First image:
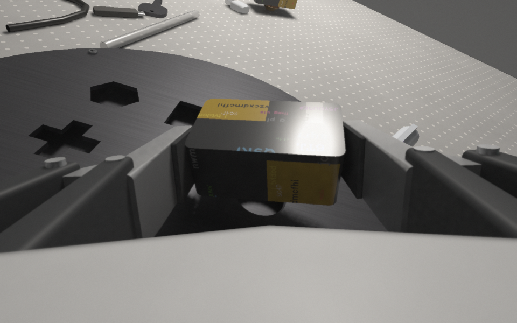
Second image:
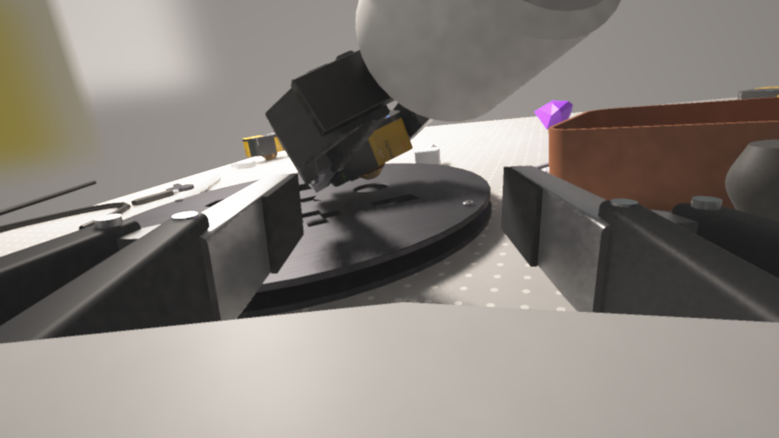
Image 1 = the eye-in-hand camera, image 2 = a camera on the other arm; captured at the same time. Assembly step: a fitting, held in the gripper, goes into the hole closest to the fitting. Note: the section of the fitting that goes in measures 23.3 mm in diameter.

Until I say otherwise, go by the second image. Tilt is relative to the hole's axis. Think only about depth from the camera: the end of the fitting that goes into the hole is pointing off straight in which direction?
Away from the camera
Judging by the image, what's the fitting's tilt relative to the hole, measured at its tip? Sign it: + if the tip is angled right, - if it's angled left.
14°
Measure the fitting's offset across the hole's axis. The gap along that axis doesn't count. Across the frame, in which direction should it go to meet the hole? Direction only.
left
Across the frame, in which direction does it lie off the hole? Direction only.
right
